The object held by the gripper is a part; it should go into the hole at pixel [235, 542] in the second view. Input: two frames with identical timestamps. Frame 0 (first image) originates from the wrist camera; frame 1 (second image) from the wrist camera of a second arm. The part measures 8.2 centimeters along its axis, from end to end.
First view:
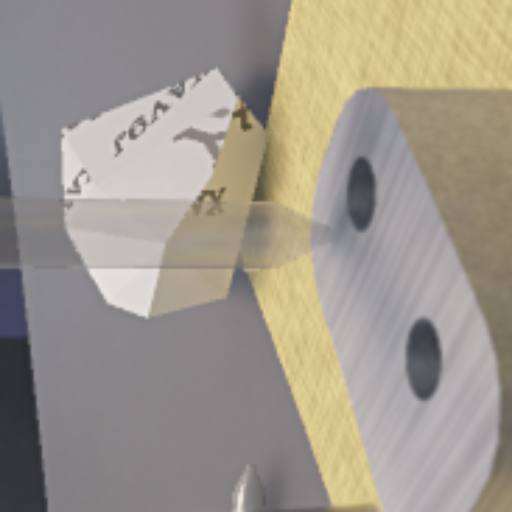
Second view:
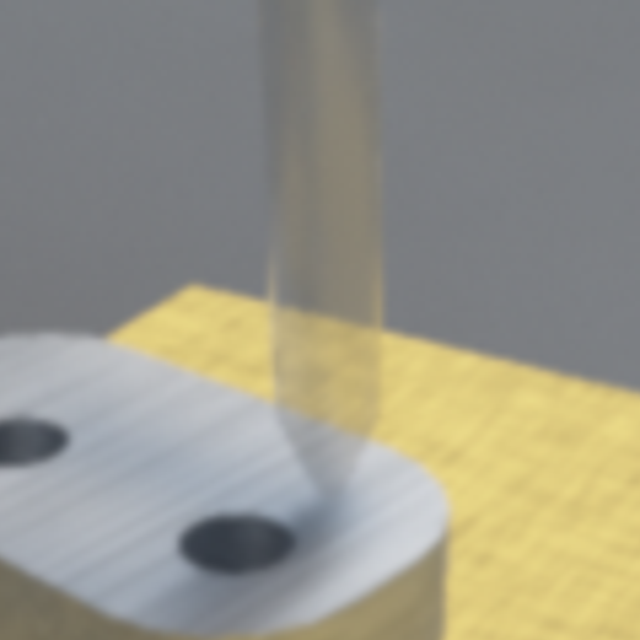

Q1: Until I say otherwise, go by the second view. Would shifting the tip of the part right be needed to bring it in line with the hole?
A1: No
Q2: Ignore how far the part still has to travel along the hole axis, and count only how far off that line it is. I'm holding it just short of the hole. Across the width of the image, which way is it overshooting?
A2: To the right.
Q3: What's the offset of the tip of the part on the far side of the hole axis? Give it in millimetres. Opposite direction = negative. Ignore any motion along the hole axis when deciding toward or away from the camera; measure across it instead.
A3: 5.6
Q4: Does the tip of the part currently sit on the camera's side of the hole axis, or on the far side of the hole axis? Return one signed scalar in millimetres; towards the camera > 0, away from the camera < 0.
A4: -5.6
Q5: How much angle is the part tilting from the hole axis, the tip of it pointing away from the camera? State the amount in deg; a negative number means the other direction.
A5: 1
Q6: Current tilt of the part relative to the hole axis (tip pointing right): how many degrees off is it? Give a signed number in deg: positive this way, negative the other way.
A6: 1
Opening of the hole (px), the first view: [361, 194]
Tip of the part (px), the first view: [329, 235]
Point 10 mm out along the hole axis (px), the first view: [284, 194]
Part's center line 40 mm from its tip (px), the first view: [15, 231]
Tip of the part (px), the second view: [329, 492]
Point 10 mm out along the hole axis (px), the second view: [232, 426]
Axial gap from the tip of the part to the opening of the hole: 1.1 mm
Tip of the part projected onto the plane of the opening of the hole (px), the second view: [329, 504]
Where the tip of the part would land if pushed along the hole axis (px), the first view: [337, 235]
